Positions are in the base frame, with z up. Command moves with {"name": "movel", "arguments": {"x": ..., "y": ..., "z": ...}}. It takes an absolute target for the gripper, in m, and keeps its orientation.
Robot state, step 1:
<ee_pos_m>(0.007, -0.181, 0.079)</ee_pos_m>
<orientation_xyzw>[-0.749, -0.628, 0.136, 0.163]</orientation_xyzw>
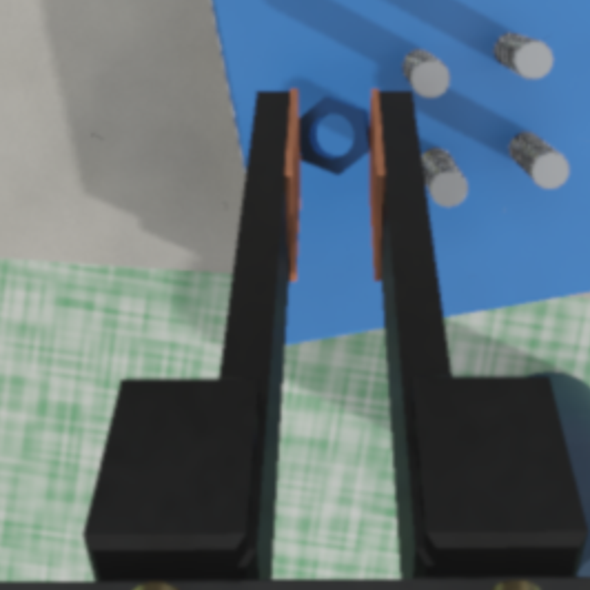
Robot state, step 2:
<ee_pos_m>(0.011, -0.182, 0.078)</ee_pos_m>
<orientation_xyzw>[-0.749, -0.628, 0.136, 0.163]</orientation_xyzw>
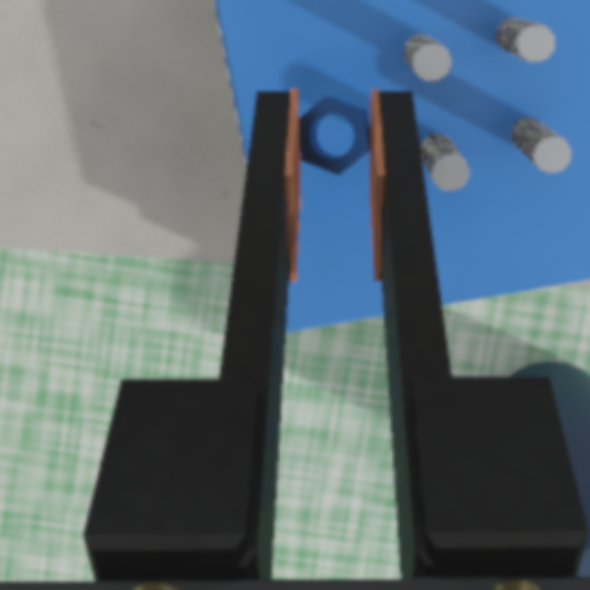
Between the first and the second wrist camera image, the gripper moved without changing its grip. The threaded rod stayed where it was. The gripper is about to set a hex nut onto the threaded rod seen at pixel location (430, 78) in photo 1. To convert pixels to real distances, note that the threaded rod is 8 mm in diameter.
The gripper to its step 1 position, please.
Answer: {"name": "movel", "arguments": {"x": 0.007, "y": -0.181, "z": 0.079}}

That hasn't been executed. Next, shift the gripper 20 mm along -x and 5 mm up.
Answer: {"name": "movel", "arguments": {"x": -0.009, "y": -0.182, "z": 0.083}}

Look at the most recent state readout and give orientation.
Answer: [-0.749, -0.628, 0.136, 0.163]
